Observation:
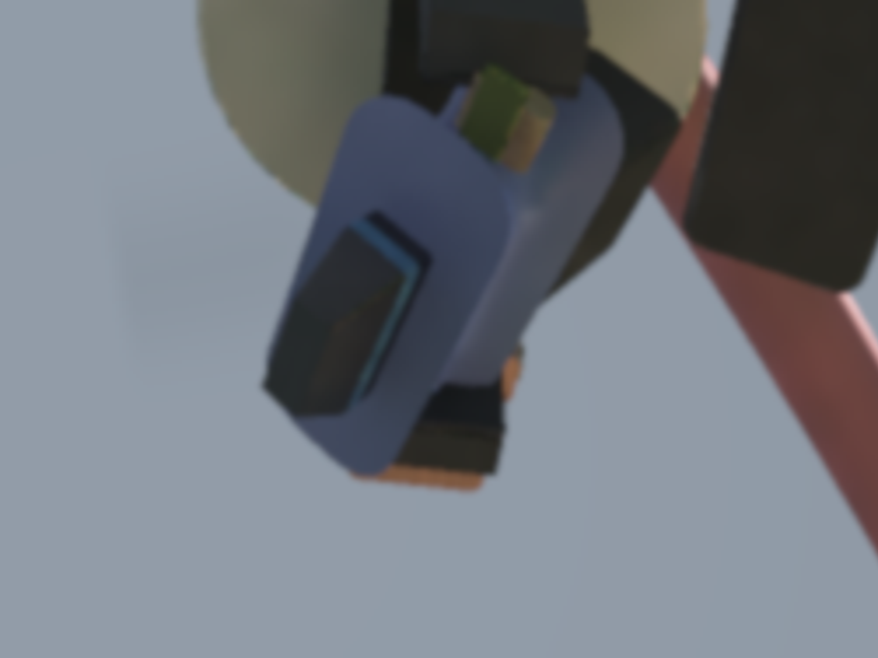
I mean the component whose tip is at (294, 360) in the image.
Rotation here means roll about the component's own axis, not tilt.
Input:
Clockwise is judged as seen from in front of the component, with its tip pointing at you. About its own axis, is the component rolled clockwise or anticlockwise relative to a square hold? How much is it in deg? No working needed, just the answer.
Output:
Clockwise, 14°
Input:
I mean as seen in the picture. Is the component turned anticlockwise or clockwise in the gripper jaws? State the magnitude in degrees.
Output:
Clockwise, 14°
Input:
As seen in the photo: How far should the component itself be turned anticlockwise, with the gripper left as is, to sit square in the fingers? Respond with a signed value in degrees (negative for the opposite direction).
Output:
+14
